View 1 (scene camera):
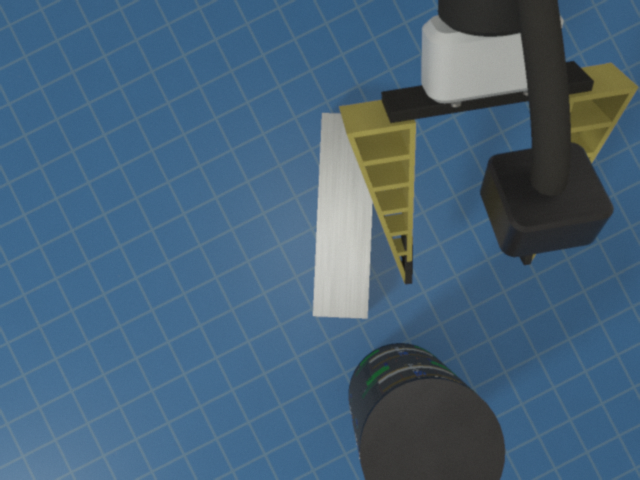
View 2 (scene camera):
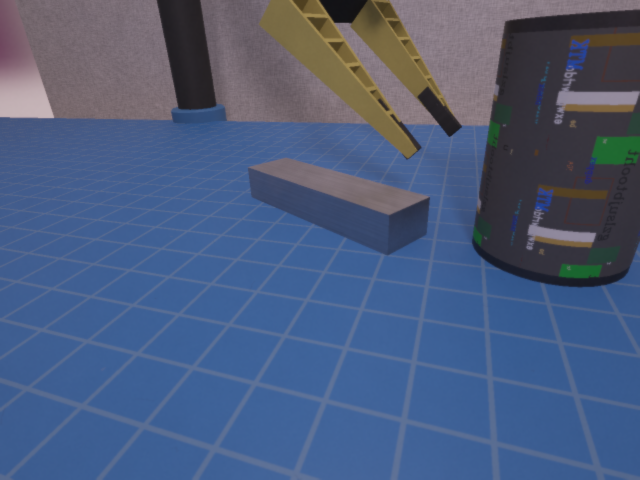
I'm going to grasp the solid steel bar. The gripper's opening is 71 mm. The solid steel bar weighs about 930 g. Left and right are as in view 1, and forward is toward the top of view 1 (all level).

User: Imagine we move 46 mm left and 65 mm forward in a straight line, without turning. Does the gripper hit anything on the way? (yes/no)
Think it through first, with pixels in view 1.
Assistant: Path of the gripper's tip: [465, 268] to [392, 167]
Height above the table: 40 mm to 40 mm
Nothing is in the way.
Answer: no
